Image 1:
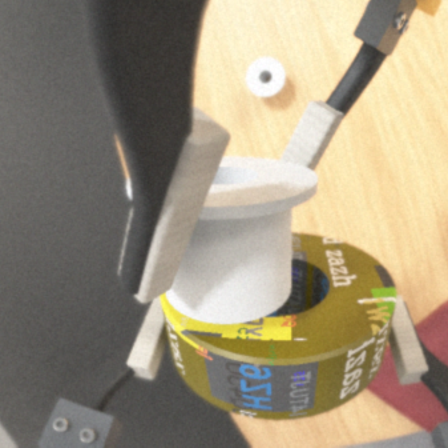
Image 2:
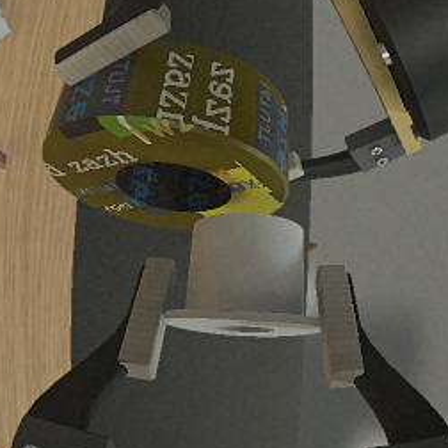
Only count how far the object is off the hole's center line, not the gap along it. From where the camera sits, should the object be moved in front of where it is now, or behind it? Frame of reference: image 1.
behind
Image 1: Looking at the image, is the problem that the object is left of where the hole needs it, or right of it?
It's left of it.
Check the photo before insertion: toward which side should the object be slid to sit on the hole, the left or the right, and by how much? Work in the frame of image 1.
The right, 11 mm
